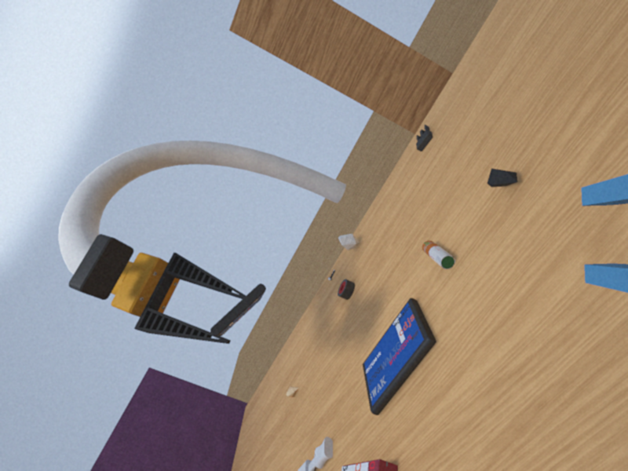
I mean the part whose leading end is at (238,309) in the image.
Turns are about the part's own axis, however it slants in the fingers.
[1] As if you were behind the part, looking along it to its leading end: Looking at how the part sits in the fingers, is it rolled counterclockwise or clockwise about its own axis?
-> Counterclockwise
